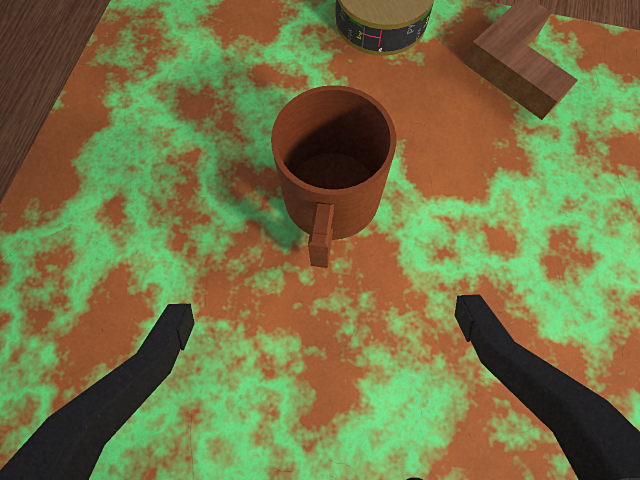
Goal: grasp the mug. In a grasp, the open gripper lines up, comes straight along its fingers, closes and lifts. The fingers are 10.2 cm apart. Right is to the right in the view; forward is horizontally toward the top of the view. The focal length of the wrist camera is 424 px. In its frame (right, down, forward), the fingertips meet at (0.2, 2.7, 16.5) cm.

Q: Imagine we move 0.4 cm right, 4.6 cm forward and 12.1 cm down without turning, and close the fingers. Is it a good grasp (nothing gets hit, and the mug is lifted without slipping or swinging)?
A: No

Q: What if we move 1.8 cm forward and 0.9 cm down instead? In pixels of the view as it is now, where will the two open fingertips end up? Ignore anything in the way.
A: (202, 274) and (445, 266)

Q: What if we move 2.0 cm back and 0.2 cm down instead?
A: (189, 367) and (459, 359)
